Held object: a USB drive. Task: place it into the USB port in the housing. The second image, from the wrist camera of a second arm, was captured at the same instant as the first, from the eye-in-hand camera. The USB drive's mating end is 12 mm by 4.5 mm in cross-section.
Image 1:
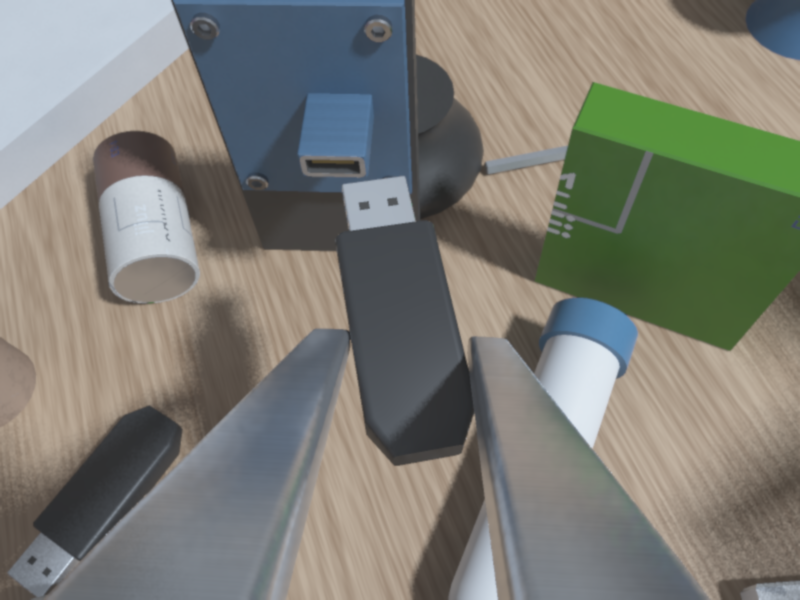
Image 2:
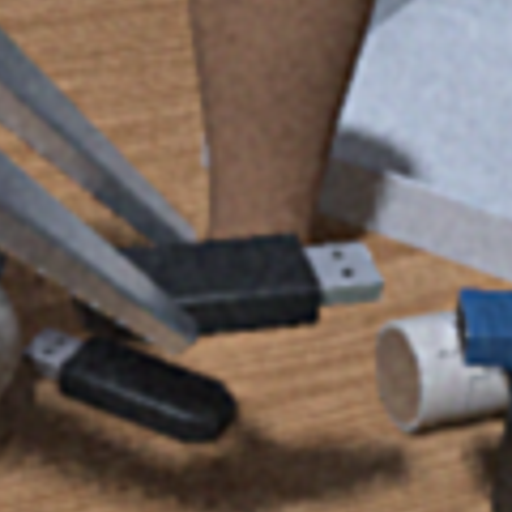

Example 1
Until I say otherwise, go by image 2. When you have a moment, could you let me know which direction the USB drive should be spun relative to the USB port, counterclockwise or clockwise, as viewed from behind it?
Counterclockwise
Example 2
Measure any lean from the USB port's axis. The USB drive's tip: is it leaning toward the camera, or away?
away
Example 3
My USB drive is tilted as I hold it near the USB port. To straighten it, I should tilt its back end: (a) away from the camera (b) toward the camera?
a
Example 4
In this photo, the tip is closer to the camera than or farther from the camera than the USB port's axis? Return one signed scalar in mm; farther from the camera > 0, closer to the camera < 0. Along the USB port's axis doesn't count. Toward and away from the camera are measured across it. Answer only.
-20.7
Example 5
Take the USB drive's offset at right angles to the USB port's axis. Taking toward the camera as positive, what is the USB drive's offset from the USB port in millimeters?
20.7 mm
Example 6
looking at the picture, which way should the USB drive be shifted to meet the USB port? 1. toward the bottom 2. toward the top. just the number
1
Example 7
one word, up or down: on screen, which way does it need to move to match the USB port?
down
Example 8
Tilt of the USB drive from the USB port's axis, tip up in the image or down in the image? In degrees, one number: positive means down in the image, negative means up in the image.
-8
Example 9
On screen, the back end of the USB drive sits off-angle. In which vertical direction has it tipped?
Down
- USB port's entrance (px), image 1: [333, 166]
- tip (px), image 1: [373, 186]
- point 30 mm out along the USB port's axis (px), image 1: [318, 279]
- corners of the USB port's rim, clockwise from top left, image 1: [304, 159], [359, 160], [360, 173], [307, 172]
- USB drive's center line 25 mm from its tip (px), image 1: [396, 300]
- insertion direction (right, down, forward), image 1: [0.05, -0.87, 0.49]
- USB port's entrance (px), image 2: [461, 327]
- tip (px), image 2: [372, 271]
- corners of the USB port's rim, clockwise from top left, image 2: [459, 298], [467, 335], [463, 356], [455, 319]
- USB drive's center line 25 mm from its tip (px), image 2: [235, 284]
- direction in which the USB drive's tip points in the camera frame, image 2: [0.99, -0.09, 0.12]
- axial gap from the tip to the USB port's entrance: 20.4 mm
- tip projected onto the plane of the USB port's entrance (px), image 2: [485, 277]
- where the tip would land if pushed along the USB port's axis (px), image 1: [381, 107]
